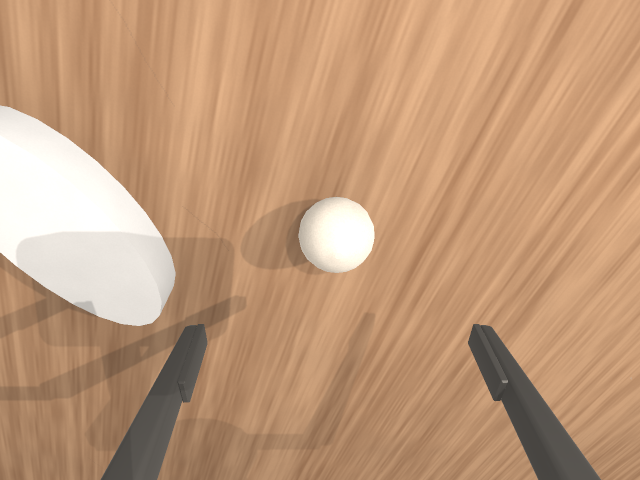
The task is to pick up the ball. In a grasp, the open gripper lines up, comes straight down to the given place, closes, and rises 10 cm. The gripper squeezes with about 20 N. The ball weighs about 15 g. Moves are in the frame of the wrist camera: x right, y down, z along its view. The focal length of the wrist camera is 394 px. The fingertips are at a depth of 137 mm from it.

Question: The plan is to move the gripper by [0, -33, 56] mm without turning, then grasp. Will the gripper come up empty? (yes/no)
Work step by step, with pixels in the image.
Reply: Open fingertips: [239, 238] and [426, 239]
Their height above the table: 17 mm
Way in: clear.
The fingers overlap it by 19 mm from their tips.
Width at the pads: 36 mm
Once gripped, the pads press on it head-on.
Weight: about 15 g
Center of mass: [336, 234], 3 mm horizontally from the middle of where it's gripped
The pads can hold that.
Answer: no

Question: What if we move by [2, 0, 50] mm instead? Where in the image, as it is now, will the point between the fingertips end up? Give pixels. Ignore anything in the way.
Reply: [337, 308]

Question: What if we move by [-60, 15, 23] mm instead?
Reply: [187, 356]

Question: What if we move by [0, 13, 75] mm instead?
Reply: [332, 323]

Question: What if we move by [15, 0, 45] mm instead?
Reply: [365, 310]
